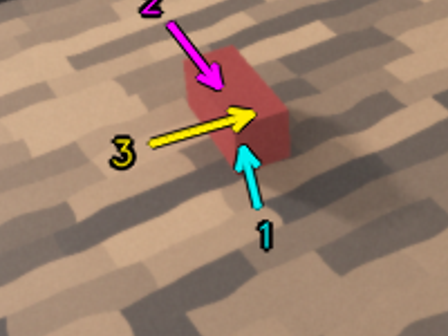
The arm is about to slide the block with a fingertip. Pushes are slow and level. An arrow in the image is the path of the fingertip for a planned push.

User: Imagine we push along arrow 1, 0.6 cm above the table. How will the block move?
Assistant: It slides along with almost no turn.
